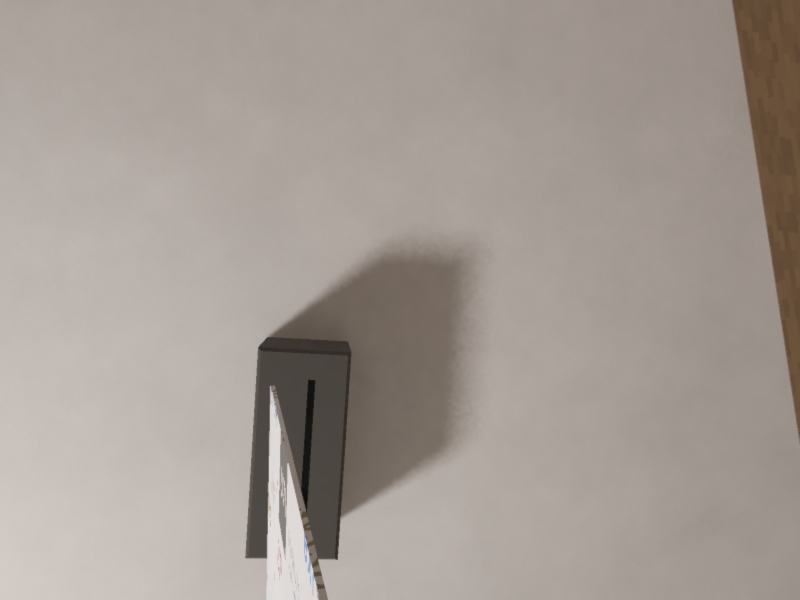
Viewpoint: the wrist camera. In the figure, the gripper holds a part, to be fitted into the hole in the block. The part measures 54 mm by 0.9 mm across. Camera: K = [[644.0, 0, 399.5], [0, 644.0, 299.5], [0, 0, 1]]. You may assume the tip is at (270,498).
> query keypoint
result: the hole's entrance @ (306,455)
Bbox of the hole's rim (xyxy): [298, 379, 315, 530]
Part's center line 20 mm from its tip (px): (276,543)
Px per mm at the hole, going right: 2.8
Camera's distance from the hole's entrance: 24.4 cm
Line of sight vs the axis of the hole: 16°
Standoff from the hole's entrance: 86.3 mm
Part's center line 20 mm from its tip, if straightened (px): (261,533)

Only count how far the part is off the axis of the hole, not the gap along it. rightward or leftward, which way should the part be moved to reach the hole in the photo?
rightward

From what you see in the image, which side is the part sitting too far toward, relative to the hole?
The left

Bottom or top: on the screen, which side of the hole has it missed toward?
top

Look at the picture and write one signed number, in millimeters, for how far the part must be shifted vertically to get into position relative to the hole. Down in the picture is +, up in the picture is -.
+14.8 mm

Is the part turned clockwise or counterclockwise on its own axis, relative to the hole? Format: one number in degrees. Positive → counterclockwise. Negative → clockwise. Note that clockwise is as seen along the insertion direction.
2

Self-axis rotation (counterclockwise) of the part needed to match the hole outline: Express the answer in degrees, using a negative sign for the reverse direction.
-2

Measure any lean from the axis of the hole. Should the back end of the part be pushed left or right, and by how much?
Left, 8°

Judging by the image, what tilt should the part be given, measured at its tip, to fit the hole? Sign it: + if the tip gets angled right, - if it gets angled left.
8°

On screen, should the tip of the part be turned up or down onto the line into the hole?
down
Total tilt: 11°
